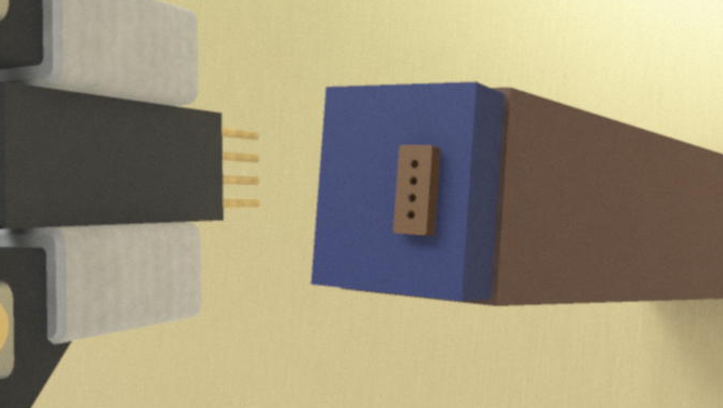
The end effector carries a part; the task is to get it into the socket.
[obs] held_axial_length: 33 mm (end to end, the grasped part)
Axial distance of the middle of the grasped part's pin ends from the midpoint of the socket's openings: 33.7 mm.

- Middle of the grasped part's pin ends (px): (256,169)
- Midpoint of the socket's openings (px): (412,189)
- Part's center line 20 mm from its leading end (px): (118,162)
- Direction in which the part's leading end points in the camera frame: [0.39, 0.00, 0.92]
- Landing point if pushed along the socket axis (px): (411,193)
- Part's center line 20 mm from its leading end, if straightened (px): (105,146)
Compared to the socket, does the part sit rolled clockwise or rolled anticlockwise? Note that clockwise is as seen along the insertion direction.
Anticlockwise
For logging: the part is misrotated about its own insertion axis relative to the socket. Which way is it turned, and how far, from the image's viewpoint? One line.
counterclockwise 3 degrees
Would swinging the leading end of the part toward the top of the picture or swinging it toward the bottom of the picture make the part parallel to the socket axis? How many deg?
4° down
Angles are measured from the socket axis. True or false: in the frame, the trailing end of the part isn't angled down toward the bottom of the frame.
False
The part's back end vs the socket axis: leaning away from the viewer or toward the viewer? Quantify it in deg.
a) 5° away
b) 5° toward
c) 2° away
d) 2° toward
b
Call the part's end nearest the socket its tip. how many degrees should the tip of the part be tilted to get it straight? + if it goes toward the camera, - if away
+5°
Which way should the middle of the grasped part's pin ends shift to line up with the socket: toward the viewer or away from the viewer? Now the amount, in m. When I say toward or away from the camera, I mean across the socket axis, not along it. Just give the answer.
0.000 m
